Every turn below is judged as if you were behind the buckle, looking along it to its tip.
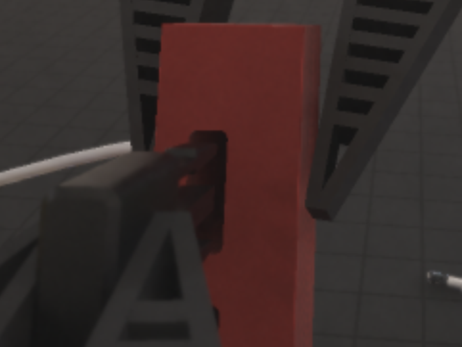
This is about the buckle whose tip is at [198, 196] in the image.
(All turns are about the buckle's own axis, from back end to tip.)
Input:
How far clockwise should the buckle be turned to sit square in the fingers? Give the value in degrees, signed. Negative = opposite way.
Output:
-2
